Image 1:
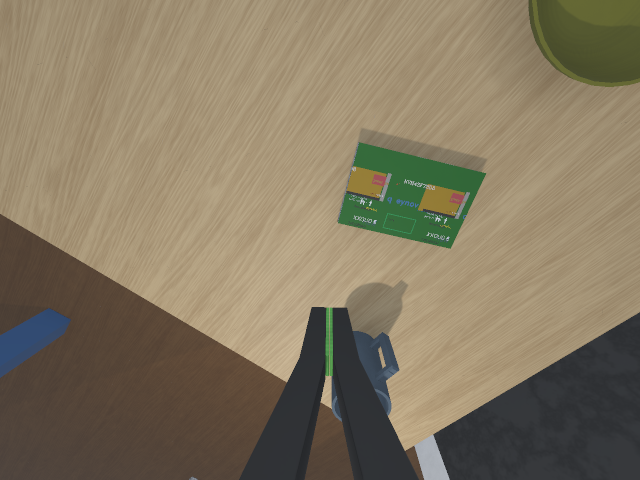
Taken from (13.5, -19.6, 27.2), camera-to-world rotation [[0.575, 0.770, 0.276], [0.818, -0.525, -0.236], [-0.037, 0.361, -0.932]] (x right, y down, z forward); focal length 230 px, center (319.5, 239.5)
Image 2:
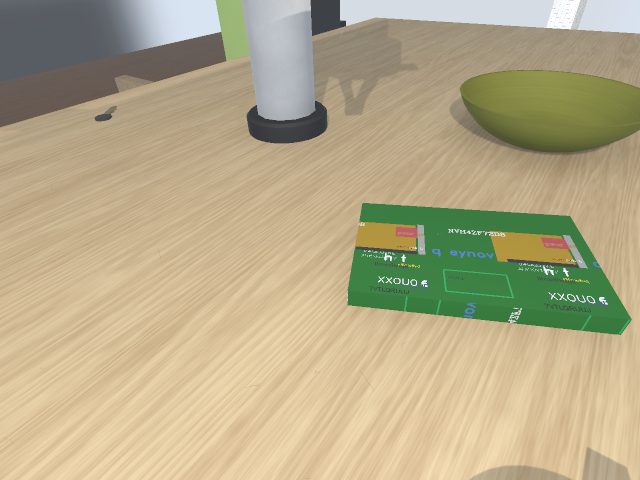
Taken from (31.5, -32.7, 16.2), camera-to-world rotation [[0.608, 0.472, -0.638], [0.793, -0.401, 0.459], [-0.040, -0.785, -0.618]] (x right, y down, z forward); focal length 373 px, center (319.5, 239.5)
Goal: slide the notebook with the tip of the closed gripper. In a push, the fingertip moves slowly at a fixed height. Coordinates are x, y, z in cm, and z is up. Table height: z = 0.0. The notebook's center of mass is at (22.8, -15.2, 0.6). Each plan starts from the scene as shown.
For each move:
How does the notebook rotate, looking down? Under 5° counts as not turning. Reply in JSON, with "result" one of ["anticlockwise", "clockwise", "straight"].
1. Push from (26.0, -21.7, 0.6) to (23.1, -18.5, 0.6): {"result": "clockwise"}
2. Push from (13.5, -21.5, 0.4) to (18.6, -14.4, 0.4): {"result": "clockwise"}
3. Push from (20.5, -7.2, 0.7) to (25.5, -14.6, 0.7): {"result": "clockwise"}
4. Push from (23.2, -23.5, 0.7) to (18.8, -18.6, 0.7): {"result": "clockwise"}
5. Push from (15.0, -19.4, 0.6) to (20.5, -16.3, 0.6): {"result": "straight"}
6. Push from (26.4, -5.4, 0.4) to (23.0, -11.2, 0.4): {"result": "anticlockwise"}
